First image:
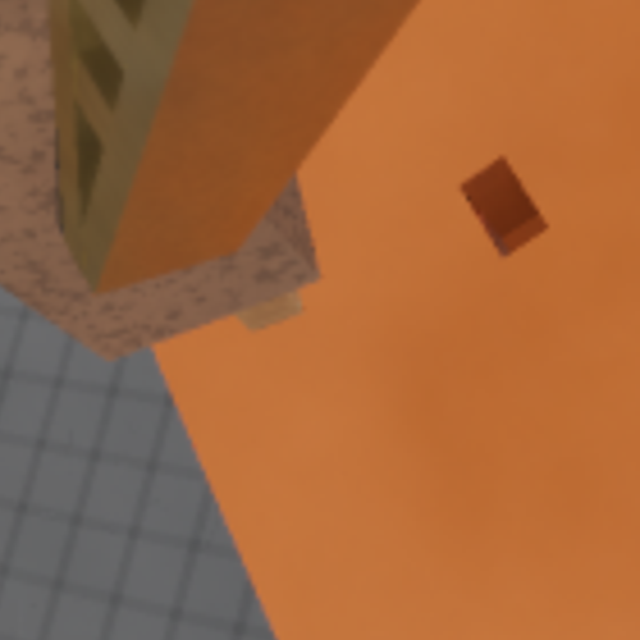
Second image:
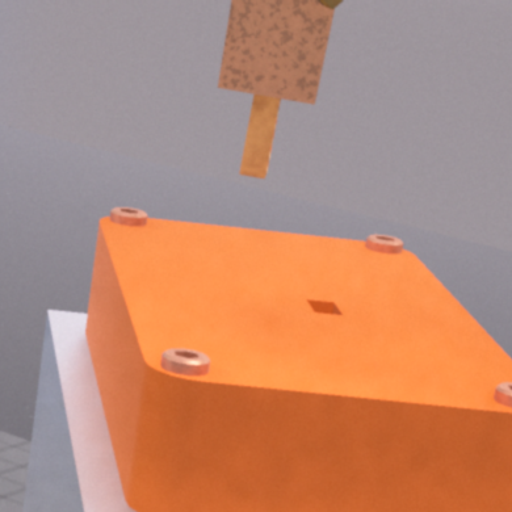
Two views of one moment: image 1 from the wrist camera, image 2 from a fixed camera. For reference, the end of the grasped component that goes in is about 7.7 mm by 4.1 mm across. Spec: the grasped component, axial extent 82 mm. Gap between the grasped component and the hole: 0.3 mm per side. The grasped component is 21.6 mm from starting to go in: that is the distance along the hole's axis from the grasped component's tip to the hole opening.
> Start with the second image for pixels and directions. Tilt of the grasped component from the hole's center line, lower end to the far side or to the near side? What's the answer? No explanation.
near side

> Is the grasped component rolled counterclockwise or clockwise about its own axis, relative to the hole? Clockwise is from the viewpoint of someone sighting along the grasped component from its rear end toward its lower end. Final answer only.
clockwise

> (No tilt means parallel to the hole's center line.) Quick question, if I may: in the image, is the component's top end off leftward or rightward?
It is off 1.9° rightward.

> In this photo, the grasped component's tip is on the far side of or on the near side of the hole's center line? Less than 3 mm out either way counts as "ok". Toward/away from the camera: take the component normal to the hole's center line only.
near side

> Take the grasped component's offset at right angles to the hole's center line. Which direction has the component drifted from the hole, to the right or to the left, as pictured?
It has drifted to the left.

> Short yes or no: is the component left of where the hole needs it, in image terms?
Yes

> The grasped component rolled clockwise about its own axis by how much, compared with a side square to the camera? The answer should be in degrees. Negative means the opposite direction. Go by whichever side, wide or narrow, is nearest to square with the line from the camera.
1.4
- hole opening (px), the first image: (503, 206)
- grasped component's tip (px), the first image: (269, 279)
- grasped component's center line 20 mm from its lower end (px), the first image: (138, 145)
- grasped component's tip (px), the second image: (253, 174)
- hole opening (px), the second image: (324, 307)
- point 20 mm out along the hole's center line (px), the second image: (343, 187)
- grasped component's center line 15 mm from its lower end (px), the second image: (270, 79)
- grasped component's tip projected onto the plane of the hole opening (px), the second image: (233, 306)
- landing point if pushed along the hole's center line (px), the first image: (377, 364)
